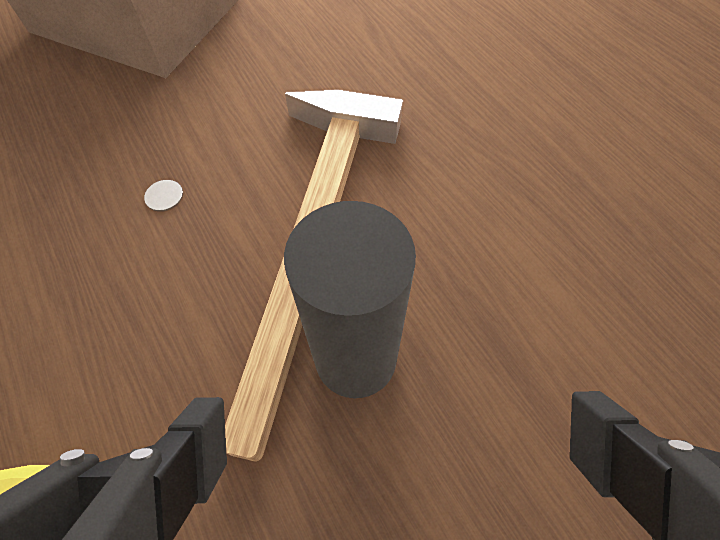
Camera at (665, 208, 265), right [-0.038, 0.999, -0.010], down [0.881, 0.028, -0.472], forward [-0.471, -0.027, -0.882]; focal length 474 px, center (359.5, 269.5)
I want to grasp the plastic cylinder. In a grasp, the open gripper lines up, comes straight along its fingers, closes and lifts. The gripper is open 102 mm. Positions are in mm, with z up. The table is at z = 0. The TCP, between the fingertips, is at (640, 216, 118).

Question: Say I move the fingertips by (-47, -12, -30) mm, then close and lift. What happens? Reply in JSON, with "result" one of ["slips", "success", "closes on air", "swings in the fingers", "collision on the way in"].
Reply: {"result": "success"}

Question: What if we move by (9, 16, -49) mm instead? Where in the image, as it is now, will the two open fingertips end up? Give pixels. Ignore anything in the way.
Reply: (296, 480) and (566, 476)

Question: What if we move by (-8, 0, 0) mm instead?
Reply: (230, 404) and (565, 399)

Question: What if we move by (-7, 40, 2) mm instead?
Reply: (360, 412) and (703, 407)
